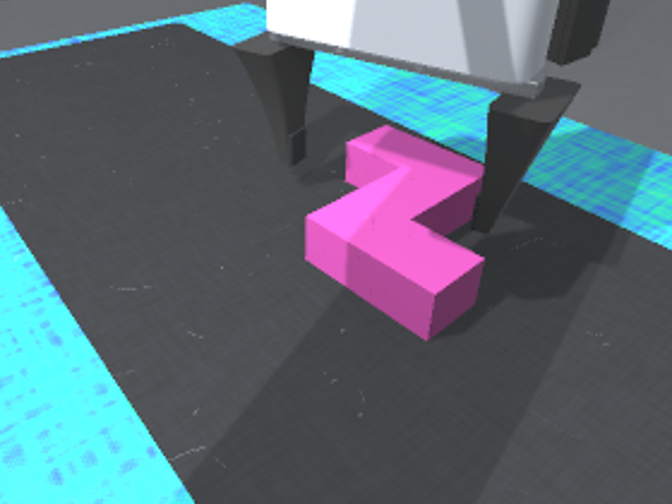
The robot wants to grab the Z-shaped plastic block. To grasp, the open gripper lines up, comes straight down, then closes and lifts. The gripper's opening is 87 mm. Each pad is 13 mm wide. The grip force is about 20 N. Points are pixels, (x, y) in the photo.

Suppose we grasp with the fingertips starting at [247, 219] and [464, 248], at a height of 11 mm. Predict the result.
It's held firmly, and lifts cleanly.
